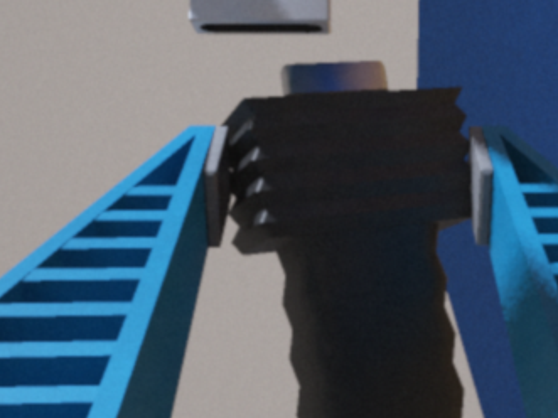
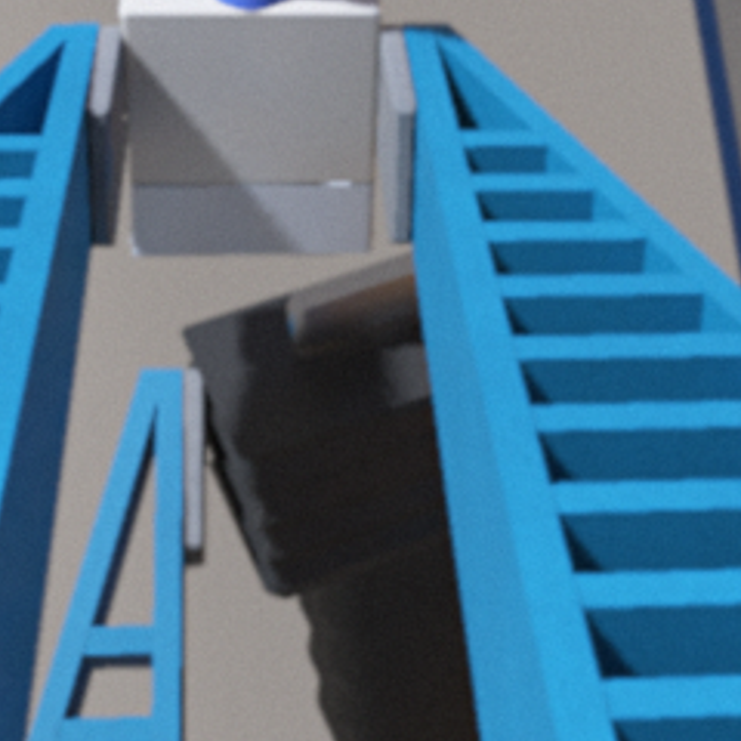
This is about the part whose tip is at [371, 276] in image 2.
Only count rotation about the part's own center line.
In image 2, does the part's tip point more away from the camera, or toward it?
Toward

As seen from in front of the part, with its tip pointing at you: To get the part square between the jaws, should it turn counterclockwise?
No

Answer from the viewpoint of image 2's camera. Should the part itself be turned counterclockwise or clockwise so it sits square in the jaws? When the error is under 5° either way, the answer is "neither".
Clockwise

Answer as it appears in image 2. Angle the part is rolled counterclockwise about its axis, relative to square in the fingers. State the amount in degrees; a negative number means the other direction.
18
